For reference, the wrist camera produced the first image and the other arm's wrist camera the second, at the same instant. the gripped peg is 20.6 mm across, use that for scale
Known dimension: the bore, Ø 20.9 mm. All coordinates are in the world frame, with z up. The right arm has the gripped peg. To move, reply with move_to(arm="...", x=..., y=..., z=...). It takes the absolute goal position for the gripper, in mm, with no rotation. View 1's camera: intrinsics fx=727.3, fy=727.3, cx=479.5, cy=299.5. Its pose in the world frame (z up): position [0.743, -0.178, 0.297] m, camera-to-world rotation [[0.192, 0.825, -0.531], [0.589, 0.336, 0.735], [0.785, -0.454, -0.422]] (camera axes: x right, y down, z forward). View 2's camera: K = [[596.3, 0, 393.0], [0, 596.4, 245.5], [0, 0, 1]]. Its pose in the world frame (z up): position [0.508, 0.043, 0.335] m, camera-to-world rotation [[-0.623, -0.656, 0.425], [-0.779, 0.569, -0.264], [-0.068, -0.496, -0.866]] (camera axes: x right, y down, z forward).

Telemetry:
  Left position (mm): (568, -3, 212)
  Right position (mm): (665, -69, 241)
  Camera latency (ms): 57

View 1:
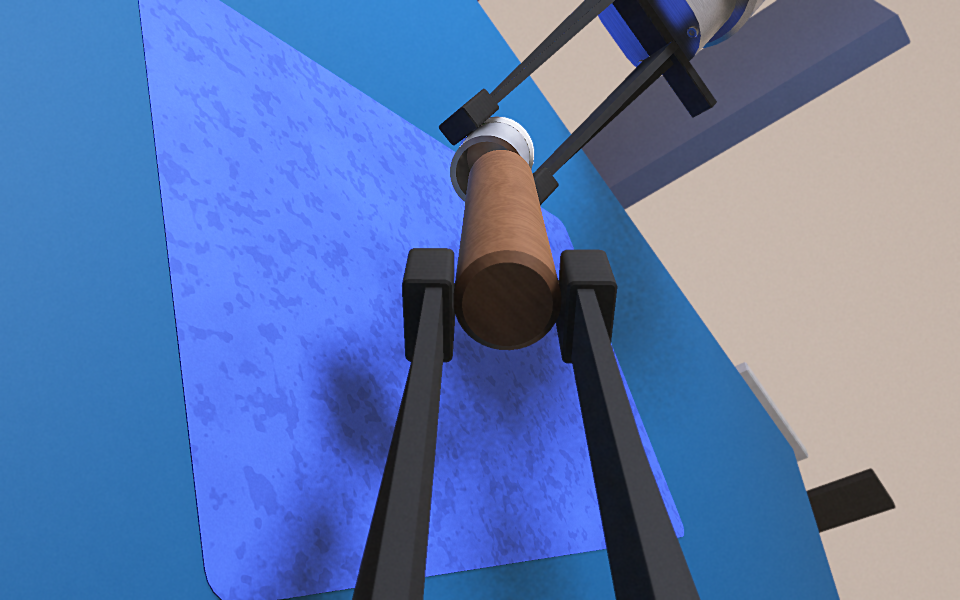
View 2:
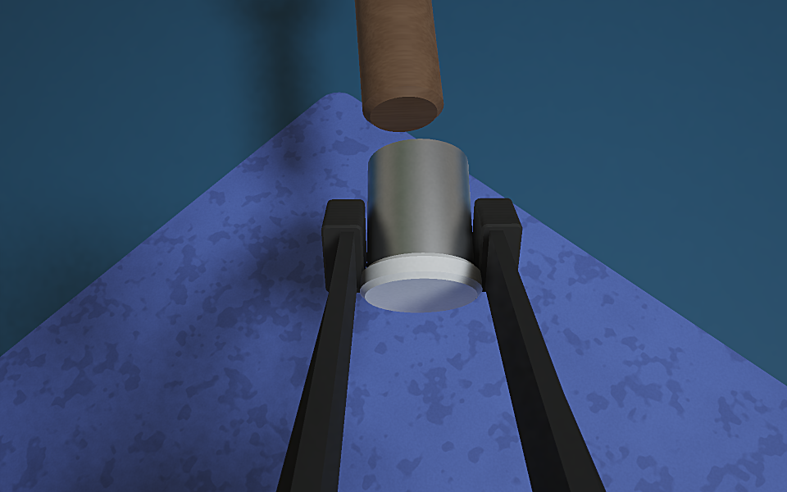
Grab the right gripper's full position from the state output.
(665, -69, 241)
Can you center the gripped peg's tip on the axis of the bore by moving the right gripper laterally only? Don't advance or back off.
move_to(arm="right", x=663, y=-72, z=236)
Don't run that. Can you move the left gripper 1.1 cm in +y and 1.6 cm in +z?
move_to(arm="left", x=568, y=8, z=228)
